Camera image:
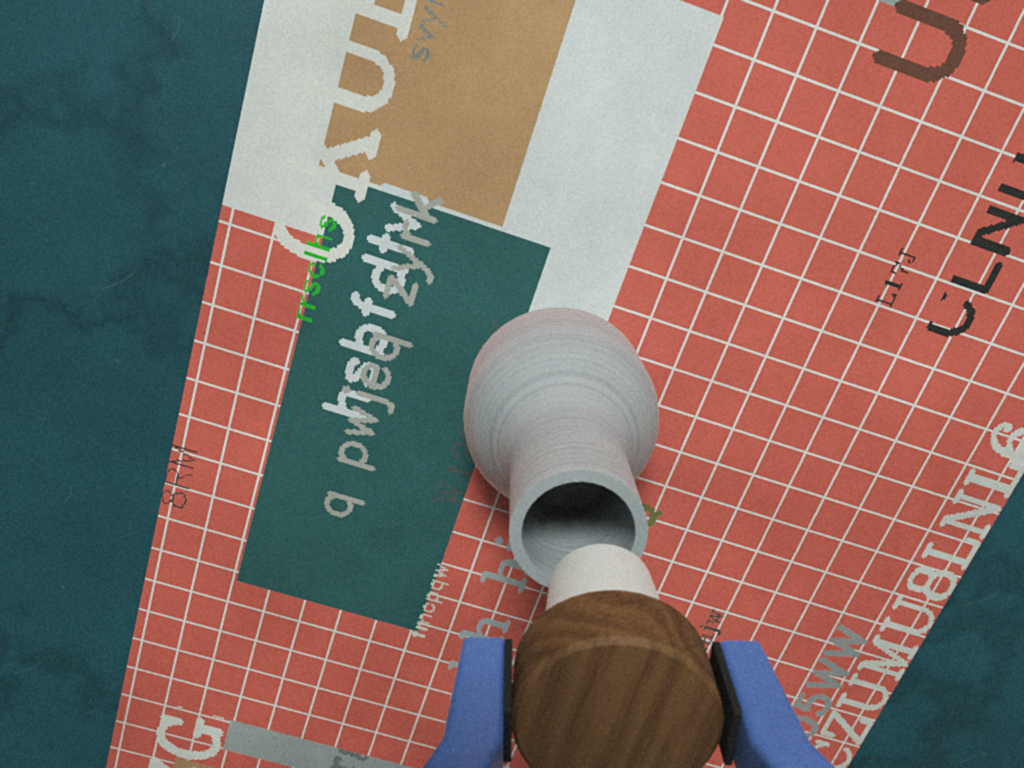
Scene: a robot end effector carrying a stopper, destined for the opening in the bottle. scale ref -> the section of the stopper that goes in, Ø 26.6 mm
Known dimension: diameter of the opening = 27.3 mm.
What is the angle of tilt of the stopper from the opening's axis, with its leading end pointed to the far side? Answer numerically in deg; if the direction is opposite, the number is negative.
-1

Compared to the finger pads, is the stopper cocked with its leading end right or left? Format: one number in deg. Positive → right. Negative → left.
2

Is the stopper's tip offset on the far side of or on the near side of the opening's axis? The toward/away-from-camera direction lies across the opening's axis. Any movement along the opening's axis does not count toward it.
Far side

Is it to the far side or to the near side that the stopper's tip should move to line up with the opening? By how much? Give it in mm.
Near side, 6.7 mm

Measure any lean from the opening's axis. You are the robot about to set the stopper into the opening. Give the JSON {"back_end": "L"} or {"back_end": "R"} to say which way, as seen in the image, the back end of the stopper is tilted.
{"back_end": "L"}

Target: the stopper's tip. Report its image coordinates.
x=600, y=588

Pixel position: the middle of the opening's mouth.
x=578, y=533

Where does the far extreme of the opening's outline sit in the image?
x=586, y=581

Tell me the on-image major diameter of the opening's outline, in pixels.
114 px

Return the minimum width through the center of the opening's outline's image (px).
100 px

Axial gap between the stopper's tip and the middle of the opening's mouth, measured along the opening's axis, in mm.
13.8 mm

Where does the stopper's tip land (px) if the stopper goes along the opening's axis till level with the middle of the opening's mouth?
x=594, y=555
